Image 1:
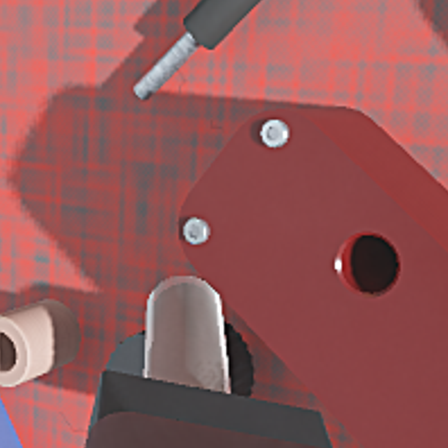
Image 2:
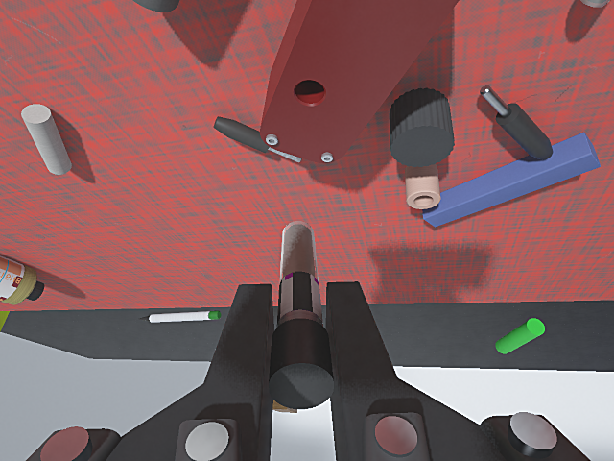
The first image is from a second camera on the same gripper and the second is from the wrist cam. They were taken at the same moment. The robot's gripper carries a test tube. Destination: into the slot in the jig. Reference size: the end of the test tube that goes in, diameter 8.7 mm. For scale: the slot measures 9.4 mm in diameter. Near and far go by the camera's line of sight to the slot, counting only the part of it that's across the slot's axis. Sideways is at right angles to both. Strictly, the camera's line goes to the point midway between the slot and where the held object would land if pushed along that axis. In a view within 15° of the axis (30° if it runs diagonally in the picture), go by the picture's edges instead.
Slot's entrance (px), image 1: [367, 265]
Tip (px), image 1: [183, 305]
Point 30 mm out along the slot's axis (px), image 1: [293, 301]
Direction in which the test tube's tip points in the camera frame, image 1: [-0.03, -0.46, 0.89]
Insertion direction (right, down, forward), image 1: [0.48, -0.18, 0.86]
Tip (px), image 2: [298, 233]
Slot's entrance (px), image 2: [309, 93]
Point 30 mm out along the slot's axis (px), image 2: [301, 168]
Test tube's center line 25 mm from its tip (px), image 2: [299, 287]
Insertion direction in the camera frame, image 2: [0.08, -0.87, 0.49]
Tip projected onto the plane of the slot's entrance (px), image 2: [310, 110]
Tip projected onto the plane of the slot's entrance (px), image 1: [326, 248]

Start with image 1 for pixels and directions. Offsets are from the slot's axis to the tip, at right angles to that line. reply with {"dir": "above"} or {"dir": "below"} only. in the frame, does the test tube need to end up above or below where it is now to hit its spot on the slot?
{"dir": "below"}

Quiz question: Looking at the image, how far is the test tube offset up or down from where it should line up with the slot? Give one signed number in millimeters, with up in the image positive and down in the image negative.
+5.0 mm

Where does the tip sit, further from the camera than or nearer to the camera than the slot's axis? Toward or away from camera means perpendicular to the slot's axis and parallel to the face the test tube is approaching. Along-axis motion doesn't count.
Further

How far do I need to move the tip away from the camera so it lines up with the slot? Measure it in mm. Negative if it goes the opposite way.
-5.1

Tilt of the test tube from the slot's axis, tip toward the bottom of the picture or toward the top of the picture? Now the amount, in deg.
28° up

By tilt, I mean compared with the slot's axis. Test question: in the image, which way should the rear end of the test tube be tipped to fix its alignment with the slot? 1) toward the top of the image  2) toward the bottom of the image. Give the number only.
1

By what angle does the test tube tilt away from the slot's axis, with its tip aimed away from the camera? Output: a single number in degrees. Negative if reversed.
20
